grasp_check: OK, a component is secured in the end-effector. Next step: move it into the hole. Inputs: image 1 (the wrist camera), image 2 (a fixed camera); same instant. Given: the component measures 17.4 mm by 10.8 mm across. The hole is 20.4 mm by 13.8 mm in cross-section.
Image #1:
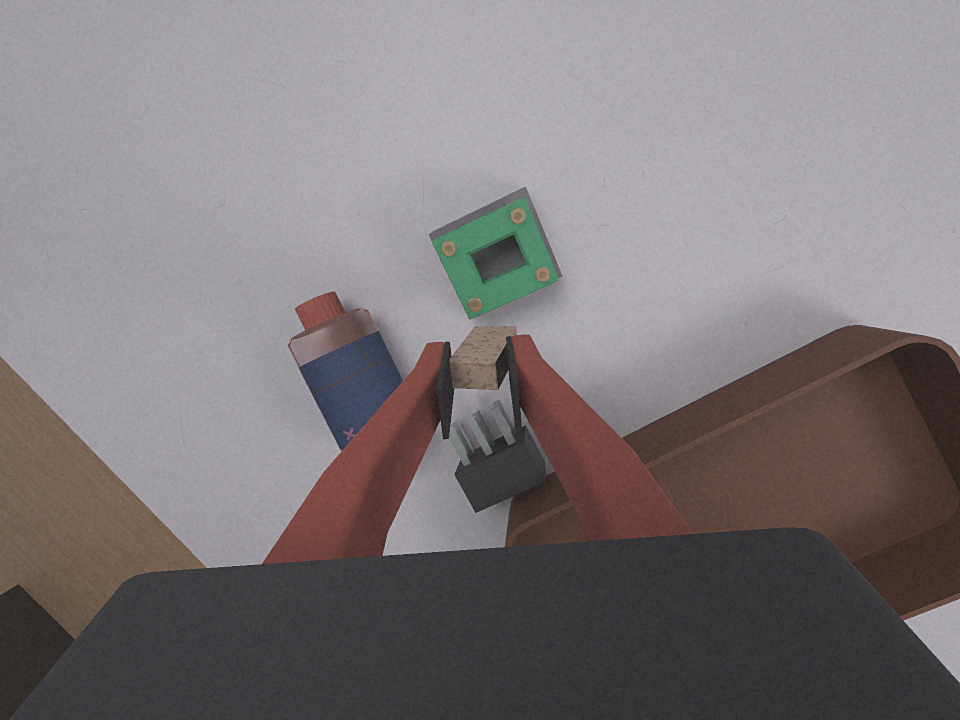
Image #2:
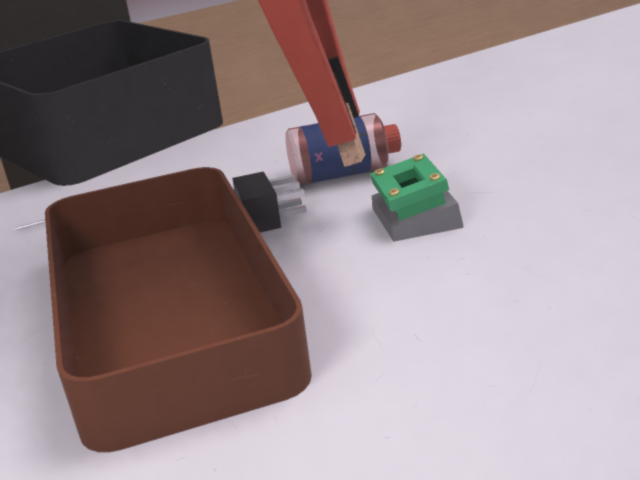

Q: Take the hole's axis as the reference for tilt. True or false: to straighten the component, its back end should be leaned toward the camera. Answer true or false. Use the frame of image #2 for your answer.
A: true
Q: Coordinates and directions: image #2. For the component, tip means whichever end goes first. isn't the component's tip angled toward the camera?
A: yes
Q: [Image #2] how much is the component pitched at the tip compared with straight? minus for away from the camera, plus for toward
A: +15°
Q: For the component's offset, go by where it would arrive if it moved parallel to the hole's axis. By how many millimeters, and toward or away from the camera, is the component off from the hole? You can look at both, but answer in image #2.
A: 8.1 mm away from the camera.
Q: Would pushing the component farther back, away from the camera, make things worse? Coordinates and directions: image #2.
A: Yes
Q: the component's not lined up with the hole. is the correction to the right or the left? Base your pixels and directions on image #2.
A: to the right
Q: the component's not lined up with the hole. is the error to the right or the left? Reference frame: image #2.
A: to the left
